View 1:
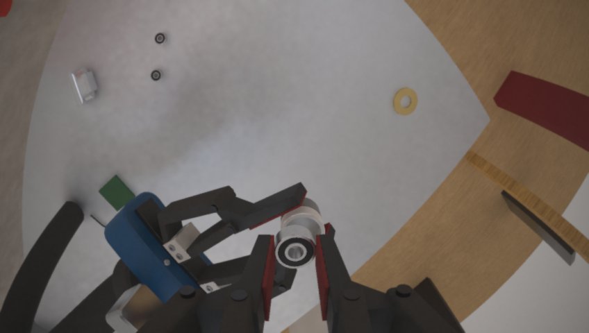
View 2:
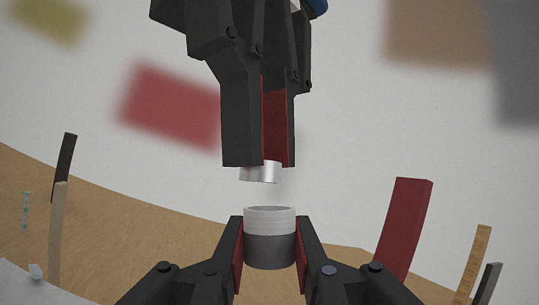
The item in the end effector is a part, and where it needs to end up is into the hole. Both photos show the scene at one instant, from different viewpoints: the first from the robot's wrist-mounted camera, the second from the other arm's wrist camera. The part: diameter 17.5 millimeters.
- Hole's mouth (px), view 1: [302, 234]
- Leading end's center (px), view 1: [294, 242]
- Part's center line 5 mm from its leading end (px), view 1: [295, 248]
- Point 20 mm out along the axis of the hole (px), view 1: [305, 255]
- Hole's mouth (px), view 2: [269, 208]
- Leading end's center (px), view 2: [259, 182]
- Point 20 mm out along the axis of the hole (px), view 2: [269, 160]
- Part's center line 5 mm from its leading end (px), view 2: [260, 169]
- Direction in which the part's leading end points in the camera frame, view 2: [-0.07, 0.99, -0.14]
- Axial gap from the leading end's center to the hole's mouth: 11.1 mm
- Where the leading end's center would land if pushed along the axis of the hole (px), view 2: [259, 208]
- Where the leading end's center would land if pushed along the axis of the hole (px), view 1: [293, 230]

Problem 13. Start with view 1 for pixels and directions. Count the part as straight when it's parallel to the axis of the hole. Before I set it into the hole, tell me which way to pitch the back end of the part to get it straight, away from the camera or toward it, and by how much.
Toward the camera by 3°

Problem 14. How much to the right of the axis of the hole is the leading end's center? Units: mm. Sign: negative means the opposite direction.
-4.2

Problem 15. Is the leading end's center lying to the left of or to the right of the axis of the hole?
Left

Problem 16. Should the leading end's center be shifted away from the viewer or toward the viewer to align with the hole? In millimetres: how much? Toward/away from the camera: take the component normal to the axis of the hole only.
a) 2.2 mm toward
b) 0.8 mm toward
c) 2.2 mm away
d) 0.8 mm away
c

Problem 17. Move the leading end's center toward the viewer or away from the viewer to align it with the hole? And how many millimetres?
2.2 mm away

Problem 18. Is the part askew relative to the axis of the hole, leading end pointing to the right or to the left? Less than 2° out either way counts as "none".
Left

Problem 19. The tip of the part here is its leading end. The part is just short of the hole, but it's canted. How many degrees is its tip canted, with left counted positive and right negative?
+3°
